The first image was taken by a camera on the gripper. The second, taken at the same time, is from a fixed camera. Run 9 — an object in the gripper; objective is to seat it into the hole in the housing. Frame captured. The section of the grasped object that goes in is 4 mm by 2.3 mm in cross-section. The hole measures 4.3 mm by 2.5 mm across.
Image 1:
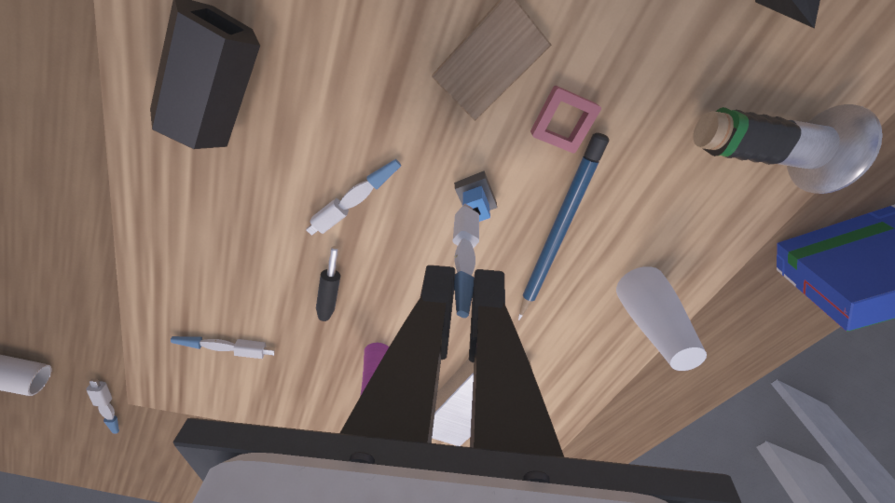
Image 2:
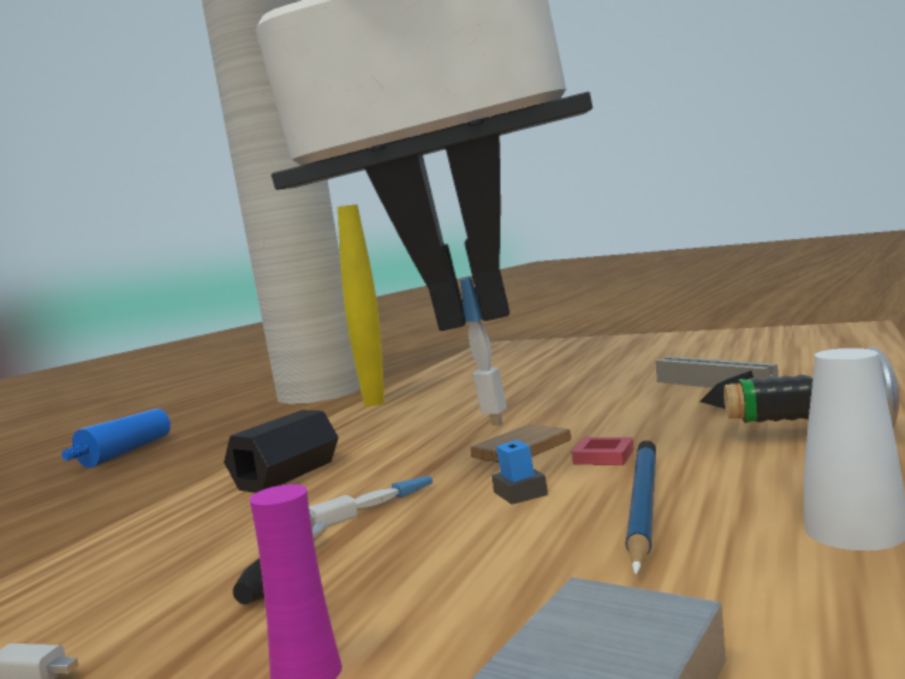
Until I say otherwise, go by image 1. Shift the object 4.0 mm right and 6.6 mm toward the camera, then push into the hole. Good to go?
Not yet. That move goes the wrong way. Tilt the object's back end 4° toward the camera, pivoting on its tip. Turn it 34° clockwise, as seen from its back end. Move the object 4.0 mm right and 6.6 mm away from the camera. Then guide it straight in.
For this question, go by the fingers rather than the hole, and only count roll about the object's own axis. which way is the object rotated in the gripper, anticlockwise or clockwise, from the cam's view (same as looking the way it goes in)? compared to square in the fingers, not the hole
clockwise
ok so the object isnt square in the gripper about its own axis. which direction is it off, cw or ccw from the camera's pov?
cw
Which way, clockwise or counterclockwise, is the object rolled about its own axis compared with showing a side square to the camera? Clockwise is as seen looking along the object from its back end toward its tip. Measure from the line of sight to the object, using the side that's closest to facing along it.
clockwise
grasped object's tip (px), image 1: (467, 207)
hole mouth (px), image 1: (476, 211)
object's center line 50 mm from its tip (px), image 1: (463, 296)
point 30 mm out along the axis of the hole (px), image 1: (478, 252)
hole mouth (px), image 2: (512, 446)
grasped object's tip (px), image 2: (497, 424)
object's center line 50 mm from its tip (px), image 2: (469, 298)
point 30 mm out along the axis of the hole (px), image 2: (498, 368)
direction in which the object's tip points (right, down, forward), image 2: [0.21, 0.95, 0.24]
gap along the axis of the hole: 7.3 mm
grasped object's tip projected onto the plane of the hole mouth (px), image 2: (500, 442)
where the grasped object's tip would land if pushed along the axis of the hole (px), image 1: (467, 198)
